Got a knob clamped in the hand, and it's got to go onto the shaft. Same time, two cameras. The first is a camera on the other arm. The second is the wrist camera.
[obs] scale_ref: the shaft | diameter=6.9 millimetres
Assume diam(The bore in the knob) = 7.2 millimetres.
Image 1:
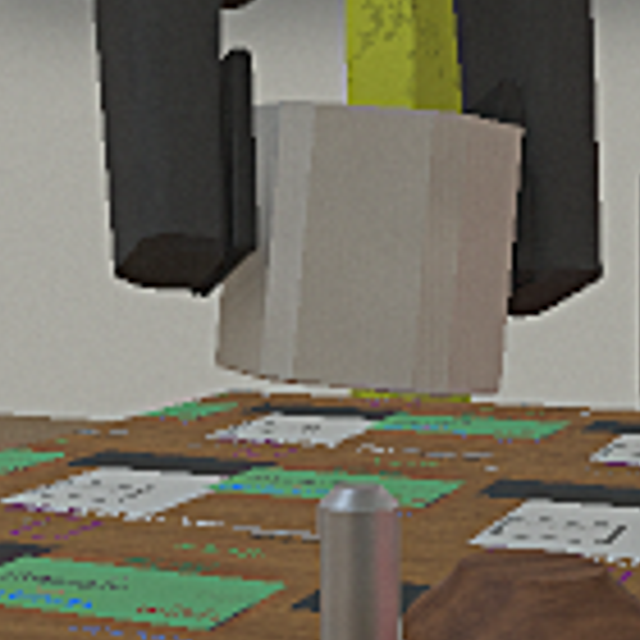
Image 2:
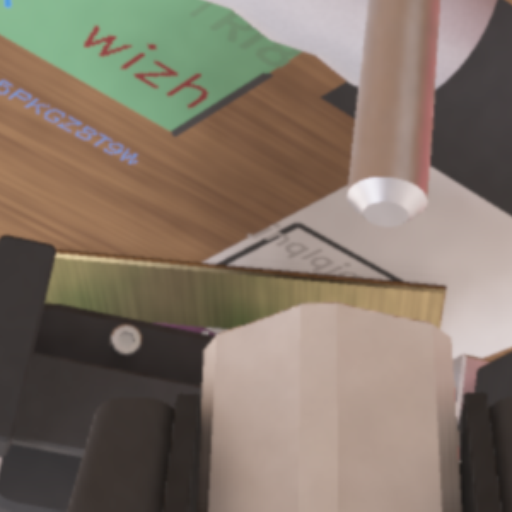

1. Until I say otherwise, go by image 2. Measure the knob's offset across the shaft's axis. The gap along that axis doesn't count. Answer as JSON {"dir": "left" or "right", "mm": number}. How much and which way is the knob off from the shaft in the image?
{"dir": "left", "mm": 3.4}
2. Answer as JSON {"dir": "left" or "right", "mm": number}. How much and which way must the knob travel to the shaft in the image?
{"dir": "right", "mm": 3.4}
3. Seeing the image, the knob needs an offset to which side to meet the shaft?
The right
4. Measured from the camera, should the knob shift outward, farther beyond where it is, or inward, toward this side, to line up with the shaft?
Inward
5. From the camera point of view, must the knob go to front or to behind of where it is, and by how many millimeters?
To front, 8.7 mm
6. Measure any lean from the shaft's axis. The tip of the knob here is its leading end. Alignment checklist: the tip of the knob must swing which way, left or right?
right
